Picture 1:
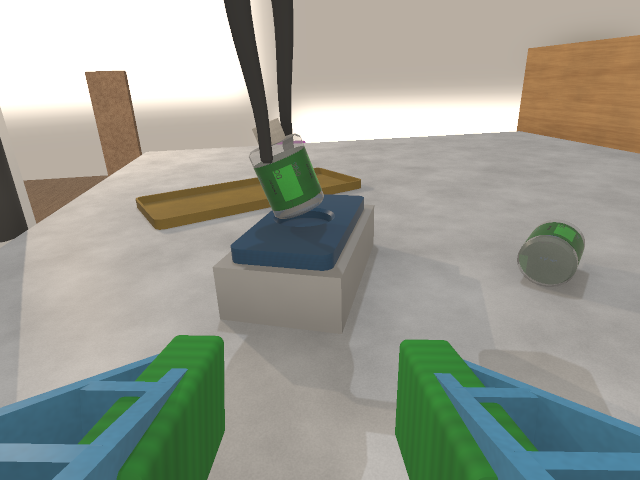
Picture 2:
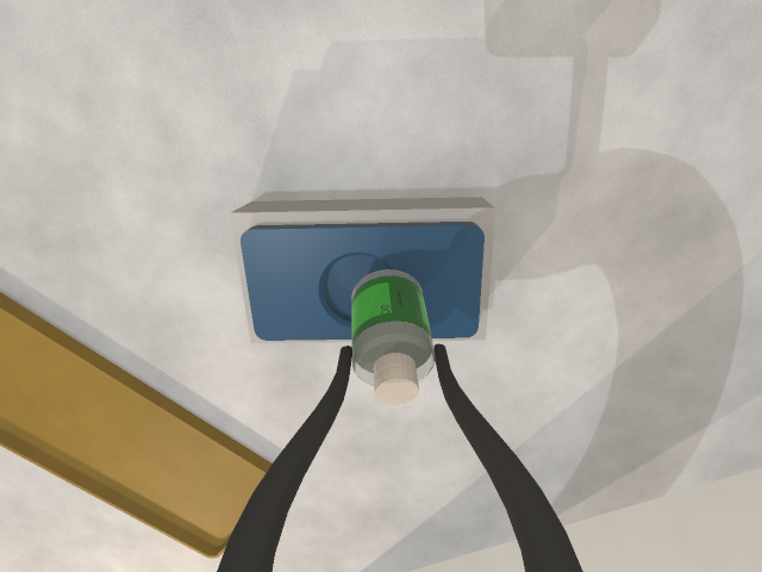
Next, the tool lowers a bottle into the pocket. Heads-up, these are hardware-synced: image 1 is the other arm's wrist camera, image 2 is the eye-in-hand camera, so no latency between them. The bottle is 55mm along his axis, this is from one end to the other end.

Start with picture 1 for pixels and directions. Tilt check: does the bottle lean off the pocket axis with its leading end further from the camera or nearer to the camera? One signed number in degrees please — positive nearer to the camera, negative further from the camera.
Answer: 2
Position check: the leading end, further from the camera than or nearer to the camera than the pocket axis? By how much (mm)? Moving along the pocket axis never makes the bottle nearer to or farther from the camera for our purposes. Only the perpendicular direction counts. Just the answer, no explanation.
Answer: Nearer, 14 mm
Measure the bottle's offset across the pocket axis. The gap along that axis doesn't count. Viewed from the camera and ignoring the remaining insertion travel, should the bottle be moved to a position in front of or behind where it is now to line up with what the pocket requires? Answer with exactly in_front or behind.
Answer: behind
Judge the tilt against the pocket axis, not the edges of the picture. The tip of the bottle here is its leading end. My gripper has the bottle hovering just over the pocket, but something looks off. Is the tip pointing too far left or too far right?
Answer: Too far right.
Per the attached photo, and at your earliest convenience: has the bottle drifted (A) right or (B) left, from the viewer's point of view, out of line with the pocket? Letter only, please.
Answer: B
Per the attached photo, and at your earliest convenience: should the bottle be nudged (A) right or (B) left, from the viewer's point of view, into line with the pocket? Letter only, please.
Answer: A
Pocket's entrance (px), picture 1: (304, 216)
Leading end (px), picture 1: (300, 208)
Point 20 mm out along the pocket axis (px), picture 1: (302, 187)
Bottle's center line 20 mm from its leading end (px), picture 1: (288, 179)
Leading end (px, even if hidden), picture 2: (386, 294)
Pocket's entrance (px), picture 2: (359, 291)
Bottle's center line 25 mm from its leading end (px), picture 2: (390, 333)
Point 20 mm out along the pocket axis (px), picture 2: (356, 308)
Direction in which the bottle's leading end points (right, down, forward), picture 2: [-0.07, -0.65, 0.76]
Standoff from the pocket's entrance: 10 mm
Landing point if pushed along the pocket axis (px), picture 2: (387, 287)
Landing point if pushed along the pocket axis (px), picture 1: (301, 223)
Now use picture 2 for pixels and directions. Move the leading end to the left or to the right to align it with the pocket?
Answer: Left
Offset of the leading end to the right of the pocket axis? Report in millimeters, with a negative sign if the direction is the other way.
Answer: 13
